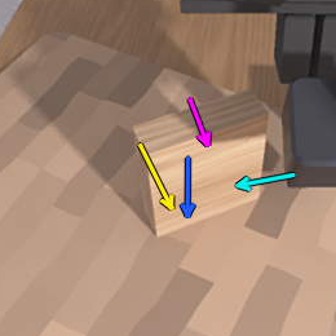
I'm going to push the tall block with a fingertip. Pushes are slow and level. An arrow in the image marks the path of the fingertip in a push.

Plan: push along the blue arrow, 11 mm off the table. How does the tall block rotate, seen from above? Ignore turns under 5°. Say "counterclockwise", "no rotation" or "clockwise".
counterclockwise
